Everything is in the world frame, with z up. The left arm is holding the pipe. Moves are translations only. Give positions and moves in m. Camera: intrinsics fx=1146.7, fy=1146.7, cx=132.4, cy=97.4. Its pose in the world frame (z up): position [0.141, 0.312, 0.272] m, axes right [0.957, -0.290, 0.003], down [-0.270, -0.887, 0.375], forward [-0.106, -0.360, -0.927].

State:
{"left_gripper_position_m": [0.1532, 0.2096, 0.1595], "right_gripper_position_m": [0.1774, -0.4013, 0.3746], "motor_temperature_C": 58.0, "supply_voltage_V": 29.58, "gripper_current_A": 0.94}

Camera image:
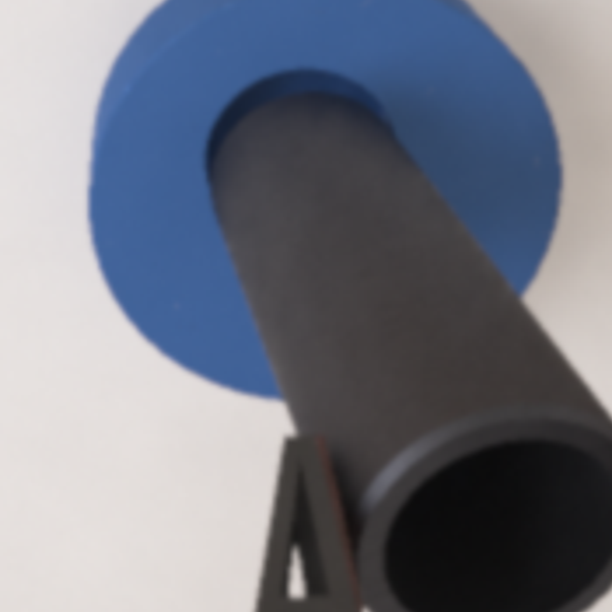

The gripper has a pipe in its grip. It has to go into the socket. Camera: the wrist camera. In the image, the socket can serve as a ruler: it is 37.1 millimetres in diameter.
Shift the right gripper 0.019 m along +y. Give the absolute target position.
[0.1774, -0.3823, 0.3746]
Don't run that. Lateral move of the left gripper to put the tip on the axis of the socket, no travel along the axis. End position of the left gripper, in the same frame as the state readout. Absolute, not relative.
[0.1535, 0.2097, 0.1595]
